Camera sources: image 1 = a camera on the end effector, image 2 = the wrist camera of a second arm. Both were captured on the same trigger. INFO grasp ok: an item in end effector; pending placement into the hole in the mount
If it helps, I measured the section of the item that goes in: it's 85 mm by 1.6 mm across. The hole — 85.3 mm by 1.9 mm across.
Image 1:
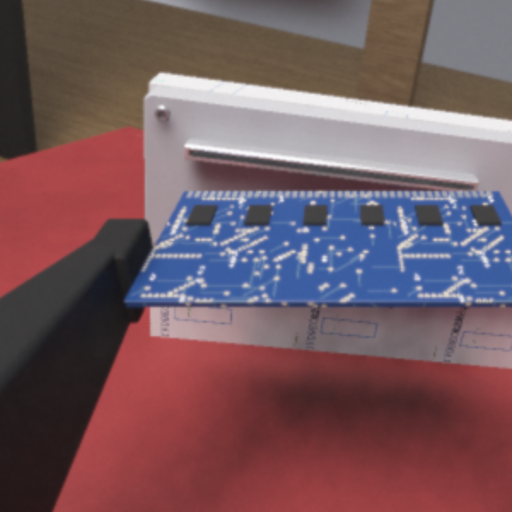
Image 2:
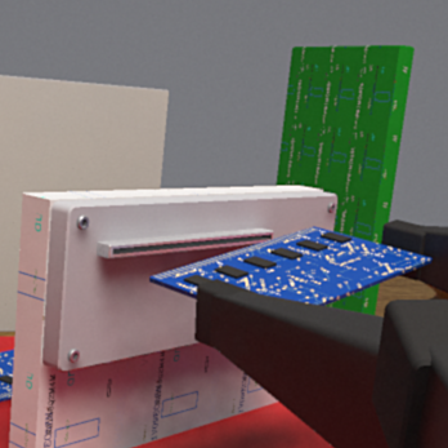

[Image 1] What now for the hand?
Swing the item's back end 2° to the right and 3° nearer to the camera, pivoting on its leading end. Turn it 8° clockwise, as seen from its back end. Move the item 0.14 cm to the left. Then push it straight in.
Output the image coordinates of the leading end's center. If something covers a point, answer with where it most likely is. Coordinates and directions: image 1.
[341, 193]
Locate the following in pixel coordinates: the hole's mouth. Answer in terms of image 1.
[334, 171]
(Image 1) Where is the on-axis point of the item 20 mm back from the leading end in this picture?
[341, 230]
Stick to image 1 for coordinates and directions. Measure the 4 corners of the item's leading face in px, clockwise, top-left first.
[191, 190], [491, 190], [490, 195], [192, 195]
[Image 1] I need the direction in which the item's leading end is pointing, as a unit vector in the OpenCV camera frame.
[0.00, -0.50, 0.87]
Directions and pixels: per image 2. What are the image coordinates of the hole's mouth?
[199, 243]
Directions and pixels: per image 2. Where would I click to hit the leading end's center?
[238, 251]
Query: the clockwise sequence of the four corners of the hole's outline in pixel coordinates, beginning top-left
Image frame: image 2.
[116, 248], [269, 234], [268, 239], [116, 254]
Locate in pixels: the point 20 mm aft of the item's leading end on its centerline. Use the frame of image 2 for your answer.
[284, 266]
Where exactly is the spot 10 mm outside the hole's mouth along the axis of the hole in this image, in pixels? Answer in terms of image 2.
[221, 248]
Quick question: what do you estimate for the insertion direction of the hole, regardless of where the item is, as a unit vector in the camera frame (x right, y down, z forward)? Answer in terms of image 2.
[-0.72, -0.23, 0.65]
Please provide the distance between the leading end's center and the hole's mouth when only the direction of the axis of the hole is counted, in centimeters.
1.63
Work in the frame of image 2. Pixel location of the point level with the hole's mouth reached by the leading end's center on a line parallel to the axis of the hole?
[202, 243]
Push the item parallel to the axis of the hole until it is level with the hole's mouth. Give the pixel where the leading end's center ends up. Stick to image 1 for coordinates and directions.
[339, 171]
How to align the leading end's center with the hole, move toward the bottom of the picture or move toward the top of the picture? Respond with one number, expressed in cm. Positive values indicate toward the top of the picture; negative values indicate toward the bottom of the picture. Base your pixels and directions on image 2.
-0.04
